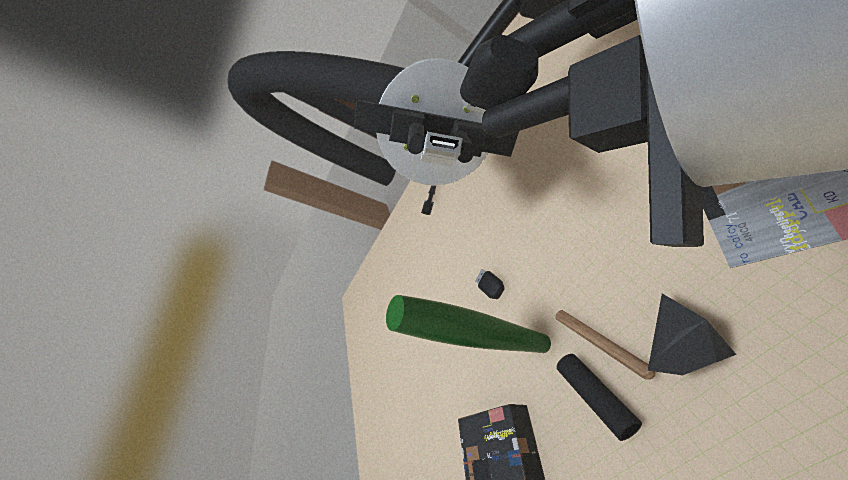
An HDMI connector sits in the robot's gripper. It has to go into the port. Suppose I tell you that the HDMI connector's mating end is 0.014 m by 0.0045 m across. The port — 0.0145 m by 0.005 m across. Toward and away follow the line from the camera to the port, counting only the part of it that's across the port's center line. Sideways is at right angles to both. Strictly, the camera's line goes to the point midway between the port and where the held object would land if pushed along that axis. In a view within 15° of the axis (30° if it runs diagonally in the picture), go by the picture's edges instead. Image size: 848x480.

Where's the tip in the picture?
(479, 108)
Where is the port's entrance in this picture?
(444, 142)
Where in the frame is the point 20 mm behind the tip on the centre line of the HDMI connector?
(497, 79)
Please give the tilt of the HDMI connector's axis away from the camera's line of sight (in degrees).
29.3
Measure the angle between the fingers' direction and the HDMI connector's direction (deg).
34.8
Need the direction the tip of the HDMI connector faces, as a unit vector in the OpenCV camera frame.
[-0.09, 0.05, 0.99]
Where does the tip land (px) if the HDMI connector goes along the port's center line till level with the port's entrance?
(456, 144)
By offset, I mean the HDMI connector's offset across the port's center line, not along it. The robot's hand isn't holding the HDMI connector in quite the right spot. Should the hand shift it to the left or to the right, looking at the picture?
It should shift it to the left.
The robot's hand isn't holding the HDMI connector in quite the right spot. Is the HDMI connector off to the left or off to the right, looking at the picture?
It's off to the right.
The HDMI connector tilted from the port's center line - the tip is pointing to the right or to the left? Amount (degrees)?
0.0°
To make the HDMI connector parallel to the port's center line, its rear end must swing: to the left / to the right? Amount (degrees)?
0.0°
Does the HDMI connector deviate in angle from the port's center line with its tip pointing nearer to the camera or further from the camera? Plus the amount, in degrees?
0.0°
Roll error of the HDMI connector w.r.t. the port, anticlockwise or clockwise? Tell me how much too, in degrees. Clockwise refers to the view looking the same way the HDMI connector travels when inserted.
10.5° clockwise
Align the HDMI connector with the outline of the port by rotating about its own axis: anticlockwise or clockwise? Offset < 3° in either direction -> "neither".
Anticlockwise
